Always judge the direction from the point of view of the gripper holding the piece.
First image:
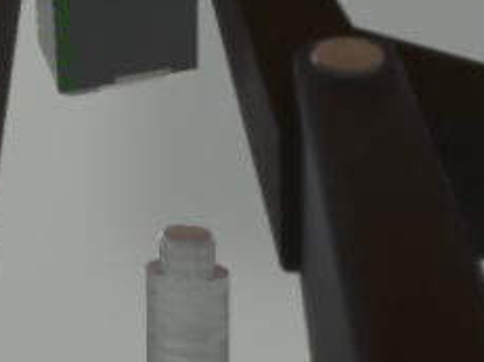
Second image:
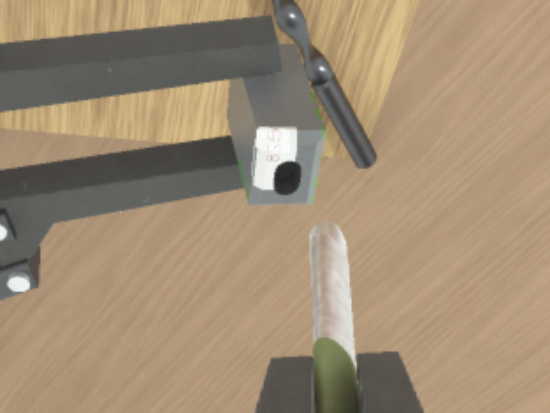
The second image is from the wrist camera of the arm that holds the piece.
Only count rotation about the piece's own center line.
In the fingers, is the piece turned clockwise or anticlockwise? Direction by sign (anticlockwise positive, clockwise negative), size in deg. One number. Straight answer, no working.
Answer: 16
